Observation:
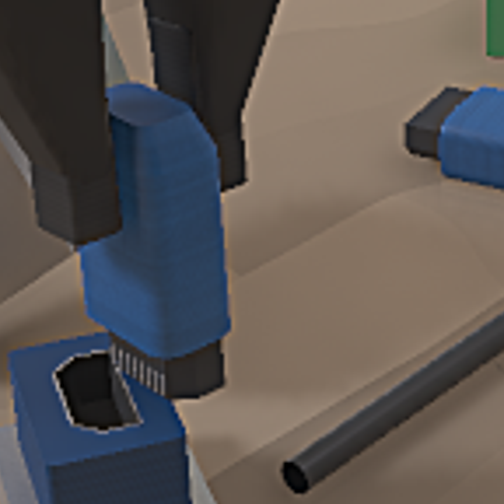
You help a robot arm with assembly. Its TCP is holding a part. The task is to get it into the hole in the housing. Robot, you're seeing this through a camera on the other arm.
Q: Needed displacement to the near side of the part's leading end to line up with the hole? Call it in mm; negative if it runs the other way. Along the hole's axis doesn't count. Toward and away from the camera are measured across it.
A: +1
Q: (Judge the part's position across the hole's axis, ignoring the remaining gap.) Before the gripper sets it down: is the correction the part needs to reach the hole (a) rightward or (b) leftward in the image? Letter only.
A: b
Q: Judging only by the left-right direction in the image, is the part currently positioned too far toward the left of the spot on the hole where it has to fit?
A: No
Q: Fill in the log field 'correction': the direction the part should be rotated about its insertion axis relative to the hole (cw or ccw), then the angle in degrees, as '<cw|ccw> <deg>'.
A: cw 22.1
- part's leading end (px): (162, 372)
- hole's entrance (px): (94, 392)
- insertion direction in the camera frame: [0.01, 0.90, 0.44]
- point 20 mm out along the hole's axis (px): (81, 275)
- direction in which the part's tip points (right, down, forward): [0.03, 0.92, 0.40]
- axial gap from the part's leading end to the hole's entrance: 2 mm
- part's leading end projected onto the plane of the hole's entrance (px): (163, 381)
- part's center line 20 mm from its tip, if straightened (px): (152, 255)
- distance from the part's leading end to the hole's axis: 10 mm
